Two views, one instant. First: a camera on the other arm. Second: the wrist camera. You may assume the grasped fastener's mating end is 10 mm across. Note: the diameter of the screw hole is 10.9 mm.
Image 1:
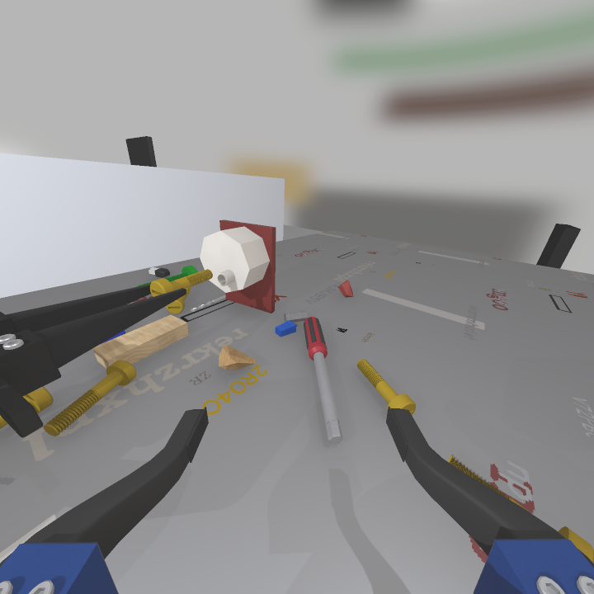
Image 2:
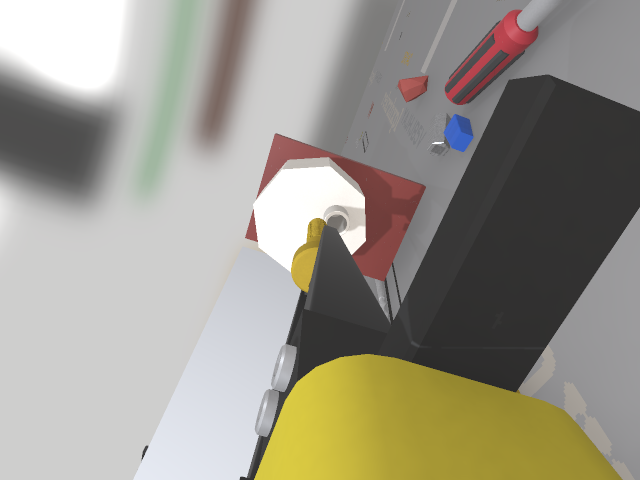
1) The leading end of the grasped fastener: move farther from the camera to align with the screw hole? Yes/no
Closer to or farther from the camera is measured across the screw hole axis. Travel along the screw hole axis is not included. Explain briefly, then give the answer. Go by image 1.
Image 1: tip at [209, 273], screw hole at [221, 279]
Image 2: tip at [317, 227], screw hole at [336, 224]
Let g be the gap along the axis, d the offset away from image 1's camera, and s the offset downward in image 1
s ≈ -9.7 mm
In image 1 it looks 8.1 mm out along the axis: 0.75 g + 0.66 d + 0.02 s = 8.1
In image 2 it looks 0.1 mm out along the axis: 0.31 g + 0.95 d + 0.01 s = 0.1
Solving: g = 15.3 mm, d = -4.8 mm
=> Yes
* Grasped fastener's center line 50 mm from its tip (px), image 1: [160, 291]
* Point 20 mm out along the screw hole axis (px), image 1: [206, 286]
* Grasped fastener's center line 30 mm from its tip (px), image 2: [317, 249]
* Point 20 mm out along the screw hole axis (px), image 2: [338, 236]
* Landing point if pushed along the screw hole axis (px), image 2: [317, 218]
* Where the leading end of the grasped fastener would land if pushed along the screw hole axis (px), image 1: [220, 269]
